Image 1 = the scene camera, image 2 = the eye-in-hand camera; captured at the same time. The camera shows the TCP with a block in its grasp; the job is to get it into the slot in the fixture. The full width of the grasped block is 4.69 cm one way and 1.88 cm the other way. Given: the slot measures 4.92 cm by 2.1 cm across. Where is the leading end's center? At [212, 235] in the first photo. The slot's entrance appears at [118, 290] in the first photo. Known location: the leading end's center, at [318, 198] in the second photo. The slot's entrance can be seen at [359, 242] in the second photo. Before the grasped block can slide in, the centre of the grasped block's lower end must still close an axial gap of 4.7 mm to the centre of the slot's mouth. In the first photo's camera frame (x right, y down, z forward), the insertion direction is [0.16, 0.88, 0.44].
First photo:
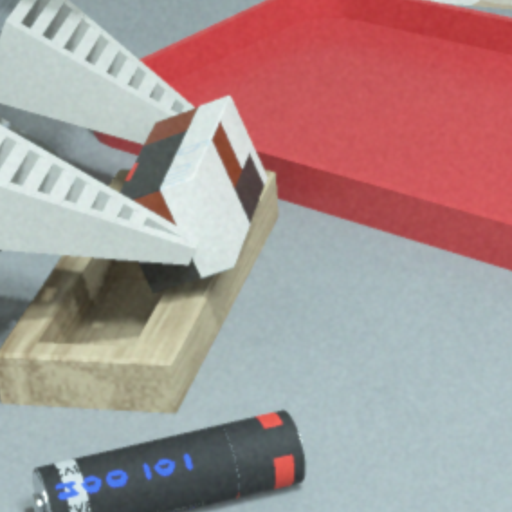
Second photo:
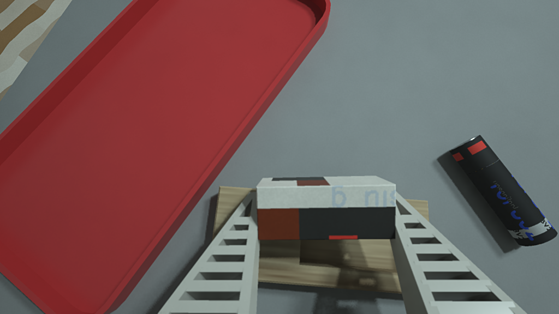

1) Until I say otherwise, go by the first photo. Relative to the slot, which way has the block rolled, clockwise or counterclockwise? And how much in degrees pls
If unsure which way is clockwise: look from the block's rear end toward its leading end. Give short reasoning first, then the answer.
Across its leading end, its midline runs from [173, 248] to [252, 222]
Matched to the slot, that would run from [174, 246] to [251, 223]
So it's rolled about 5° counterclockwise
Answer: 5° counterclockwise

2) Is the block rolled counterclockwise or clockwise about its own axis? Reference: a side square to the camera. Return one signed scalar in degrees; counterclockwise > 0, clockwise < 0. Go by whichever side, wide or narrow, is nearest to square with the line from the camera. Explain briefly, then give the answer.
Across its leading end, its midline runs from [173, 248] to [252, 222]
Square to the camera, that would run from [173, 253] to [252, 217]
So it's rolled about 19° clockwise
Answer: -19

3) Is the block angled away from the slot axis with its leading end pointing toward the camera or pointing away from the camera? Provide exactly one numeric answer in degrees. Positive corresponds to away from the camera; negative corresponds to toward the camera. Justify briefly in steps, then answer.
If it were straight, the block would be seen about 64° from end-on
It's seen about 71° from end-on
Its rear end leans 71 - 64 = 7° away from the camera, so its leading end points toward the camera
Answer: -7

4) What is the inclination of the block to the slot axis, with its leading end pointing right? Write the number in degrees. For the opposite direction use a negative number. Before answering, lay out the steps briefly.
Leading end at [212, 235]
20 mm back along its center line: [175, 155]
If it were straight, that would be at [204, 151]
The difference has a component of 28.5 px left
At about 4.69 px/mm, that's 28.5 / 4.69 = 6.1 mm
Its rear end leans asin(6.1 / 20) = 18° that way, so its leading end points right
Answer: 18

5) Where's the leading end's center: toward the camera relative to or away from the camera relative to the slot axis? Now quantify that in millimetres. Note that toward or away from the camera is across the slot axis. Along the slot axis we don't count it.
11.9 mm away

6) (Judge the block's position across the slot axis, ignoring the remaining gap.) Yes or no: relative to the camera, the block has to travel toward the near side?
Yes

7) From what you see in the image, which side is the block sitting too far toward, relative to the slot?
The right

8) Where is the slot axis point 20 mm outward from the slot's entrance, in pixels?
[107, 206]

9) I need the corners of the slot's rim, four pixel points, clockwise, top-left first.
[104, 238], [194, 240], [133, 346], [37, 342]

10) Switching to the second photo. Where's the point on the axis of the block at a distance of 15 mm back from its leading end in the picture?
[323, 207]

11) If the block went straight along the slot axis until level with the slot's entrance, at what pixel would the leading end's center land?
[317, 199]

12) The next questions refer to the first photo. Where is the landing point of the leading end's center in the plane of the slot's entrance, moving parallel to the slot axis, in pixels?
[214, 254]
